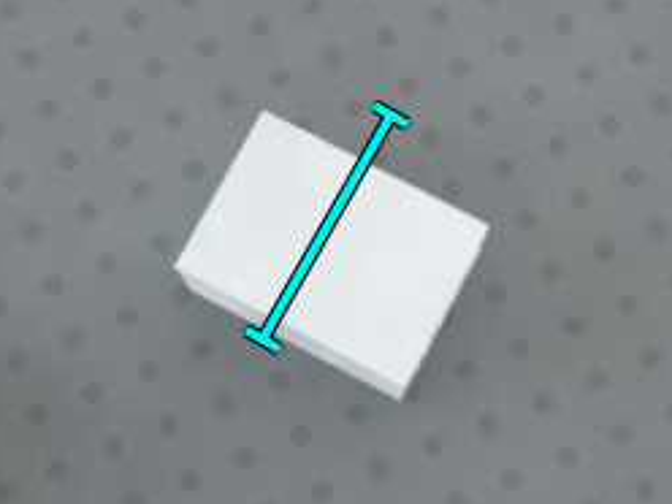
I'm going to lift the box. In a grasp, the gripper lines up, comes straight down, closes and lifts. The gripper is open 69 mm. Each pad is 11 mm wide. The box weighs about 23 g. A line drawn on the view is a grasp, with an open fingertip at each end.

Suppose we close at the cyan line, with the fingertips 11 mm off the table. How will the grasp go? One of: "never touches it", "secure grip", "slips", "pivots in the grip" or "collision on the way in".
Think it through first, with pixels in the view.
Open fingertips: [262, 339] and [391, 115]
Way in: clear.
The fingers overlap it by 21 mm from their tips.
Width at the pads: 45 mm
Once gripped, the pads press on it head-on.
Weight: about 23 g
Center of mass: [333, 259], 6 mm horizontally from the middle of where it's gripped
The pads can hold that.
Answer: secure grip
